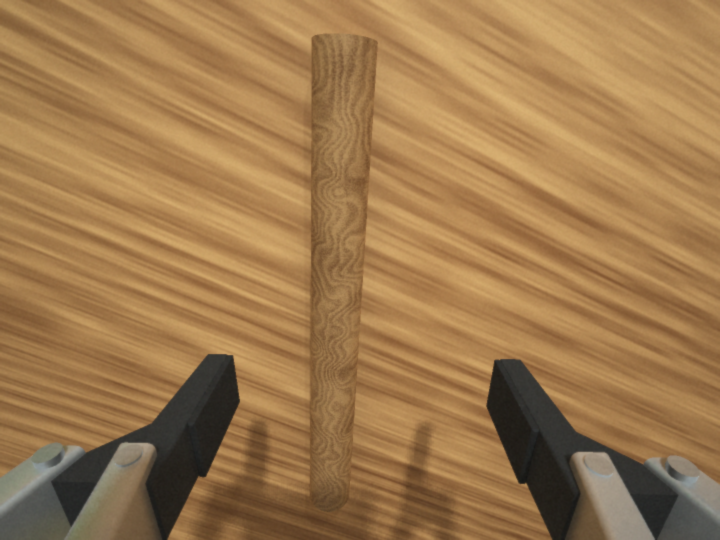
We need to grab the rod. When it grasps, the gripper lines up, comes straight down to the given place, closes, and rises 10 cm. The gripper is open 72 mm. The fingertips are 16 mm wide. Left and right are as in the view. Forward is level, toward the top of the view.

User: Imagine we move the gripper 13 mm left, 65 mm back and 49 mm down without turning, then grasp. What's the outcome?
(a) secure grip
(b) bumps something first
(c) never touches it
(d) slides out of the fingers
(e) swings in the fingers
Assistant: a

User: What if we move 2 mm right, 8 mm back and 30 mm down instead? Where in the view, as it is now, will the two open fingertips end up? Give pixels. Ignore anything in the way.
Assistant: [272, 343] and [468, 347]

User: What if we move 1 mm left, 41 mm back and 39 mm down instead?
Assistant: [276, 396] and [444, 400]

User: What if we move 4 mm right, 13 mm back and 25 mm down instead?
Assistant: [275, 362] and [473, 365]

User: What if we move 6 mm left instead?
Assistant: [216, 378] and [468, 382]

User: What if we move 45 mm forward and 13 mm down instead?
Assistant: [231, 212] and [497, 215]
